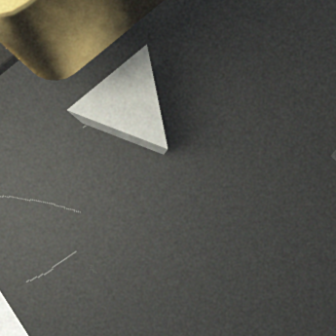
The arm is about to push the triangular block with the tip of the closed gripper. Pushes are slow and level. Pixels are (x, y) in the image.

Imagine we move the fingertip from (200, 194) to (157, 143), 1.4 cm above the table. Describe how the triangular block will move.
It slides along with almost no turn.
